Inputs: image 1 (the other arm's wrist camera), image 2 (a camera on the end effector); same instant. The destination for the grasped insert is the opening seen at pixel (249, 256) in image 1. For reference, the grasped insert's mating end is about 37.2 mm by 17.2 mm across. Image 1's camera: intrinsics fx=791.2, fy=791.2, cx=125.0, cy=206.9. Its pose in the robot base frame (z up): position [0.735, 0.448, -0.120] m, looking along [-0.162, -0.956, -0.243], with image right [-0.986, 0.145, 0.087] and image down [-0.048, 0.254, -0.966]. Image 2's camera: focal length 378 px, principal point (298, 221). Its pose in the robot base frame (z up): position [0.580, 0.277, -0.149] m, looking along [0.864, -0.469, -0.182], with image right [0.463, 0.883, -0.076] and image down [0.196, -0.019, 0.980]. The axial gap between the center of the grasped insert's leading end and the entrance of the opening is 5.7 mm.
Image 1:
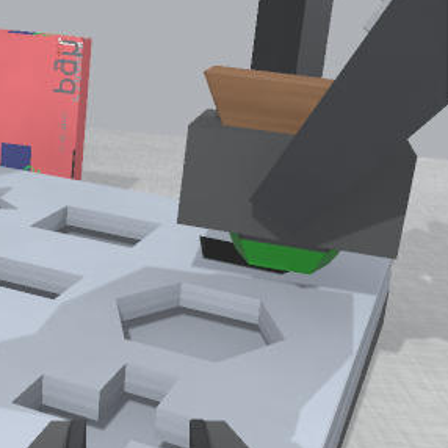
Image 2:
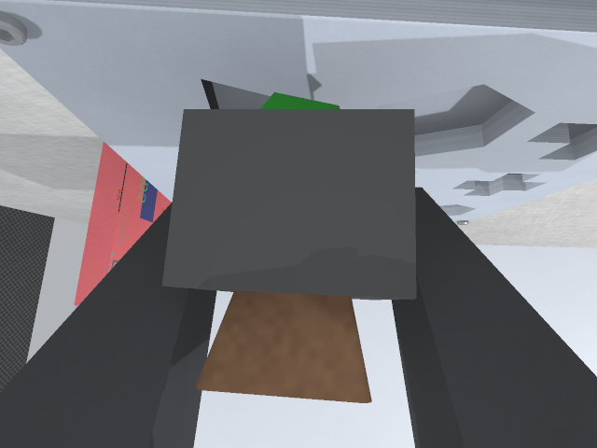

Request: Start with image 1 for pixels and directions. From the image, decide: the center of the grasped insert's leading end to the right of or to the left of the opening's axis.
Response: Right

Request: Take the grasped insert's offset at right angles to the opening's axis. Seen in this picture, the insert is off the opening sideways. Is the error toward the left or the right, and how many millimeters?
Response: Toward the right, 9.2 mm

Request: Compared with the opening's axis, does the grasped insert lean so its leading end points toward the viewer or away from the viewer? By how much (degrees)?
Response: Toward, 3°

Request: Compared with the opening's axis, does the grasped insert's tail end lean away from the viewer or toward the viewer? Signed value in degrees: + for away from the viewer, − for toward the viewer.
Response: 3

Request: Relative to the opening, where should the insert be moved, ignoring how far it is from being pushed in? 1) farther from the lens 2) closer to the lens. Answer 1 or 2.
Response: 1

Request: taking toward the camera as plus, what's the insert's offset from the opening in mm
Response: +16.8 mm

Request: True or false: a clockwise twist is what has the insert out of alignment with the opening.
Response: False

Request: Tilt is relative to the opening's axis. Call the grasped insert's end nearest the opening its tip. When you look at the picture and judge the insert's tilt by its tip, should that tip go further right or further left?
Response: The tip should go further right.

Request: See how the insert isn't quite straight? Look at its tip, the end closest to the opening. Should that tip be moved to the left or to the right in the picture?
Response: Right
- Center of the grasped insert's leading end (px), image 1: (280, 262)
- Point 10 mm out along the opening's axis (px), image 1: (253, 226)
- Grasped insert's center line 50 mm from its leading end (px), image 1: (307, 91)
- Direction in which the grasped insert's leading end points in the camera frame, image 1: [-0.10, 0.96, 0.27]
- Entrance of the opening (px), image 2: (251, 122)
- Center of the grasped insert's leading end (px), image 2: (310, 124)
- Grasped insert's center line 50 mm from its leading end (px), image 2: (300, 348)
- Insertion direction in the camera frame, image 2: [0.00, -0.98, 0.18]
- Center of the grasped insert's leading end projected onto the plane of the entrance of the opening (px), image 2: (310, 101)
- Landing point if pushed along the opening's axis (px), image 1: (278, 280)
